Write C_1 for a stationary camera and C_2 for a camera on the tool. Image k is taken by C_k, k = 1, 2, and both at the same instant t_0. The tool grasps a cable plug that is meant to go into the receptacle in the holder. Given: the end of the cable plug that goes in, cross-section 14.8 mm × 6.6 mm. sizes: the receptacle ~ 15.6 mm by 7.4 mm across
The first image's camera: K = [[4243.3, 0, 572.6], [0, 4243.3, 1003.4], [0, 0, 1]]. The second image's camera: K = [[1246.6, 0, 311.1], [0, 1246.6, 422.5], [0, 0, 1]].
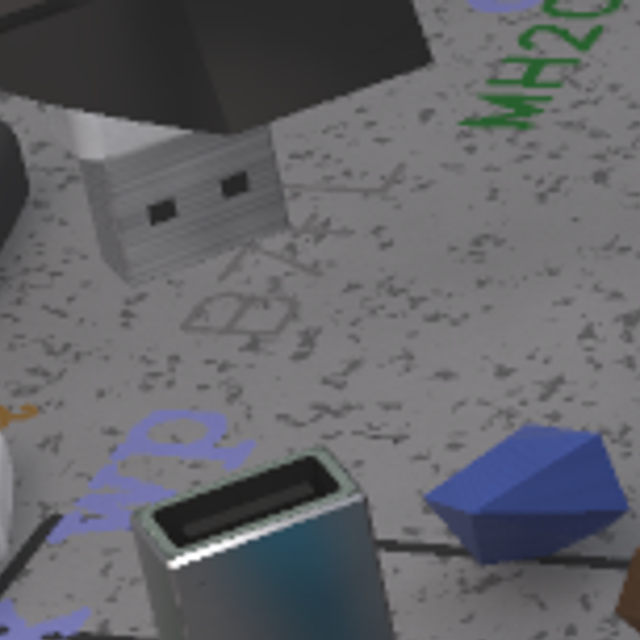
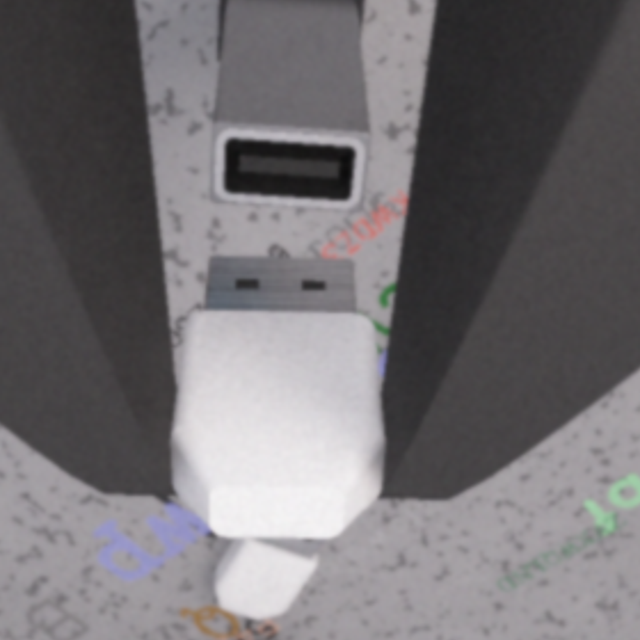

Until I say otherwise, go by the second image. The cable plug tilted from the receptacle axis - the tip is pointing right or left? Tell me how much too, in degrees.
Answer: 0°
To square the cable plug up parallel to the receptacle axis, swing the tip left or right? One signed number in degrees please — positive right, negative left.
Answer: 0
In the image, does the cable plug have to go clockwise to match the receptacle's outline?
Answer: Yes.
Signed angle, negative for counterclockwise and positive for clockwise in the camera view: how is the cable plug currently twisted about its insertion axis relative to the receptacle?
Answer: -3°
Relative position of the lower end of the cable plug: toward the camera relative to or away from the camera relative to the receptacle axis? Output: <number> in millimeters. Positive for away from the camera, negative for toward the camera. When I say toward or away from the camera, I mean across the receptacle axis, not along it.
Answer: +0.4
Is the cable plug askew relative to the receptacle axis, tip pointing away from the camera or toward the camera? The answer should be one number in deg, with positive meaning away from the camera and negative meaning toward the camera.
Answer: 0
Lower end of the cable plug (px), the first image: x=196, y=244
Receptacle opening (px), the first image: x=246, y=501
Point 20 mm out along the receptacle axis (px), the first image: x=201, y=298
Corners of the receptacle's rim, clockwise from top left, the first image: x=148, y=512, x=314, y=453, x=345, y=490, x=177, y=550
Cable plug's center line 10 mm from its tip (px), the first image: x=172, y=135
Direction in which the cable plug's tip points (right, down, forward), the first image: [0.14, 0.77, 0.62]
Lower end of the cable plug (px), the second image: x=280, y=283
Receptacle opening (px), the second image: x=289, y=169
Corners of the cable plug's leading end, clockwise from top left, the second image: x=208, y=253, x=353, y=256, x=350, y=311, x=210, y=308
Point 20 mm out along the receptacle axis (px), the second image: x=288, y=256
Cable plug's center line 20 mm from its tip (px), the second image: x=278, y=399
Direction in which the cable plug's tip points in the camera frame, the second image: [-0.01, -0.62, 0.78]
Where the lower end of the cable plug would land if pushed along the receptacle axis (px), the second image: x=282, y=173
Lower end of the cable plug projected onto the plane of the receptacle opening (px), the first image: x=252, y=496
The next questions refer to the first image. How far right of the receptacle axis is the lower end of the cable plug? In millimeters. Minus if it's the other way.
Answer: +0.6
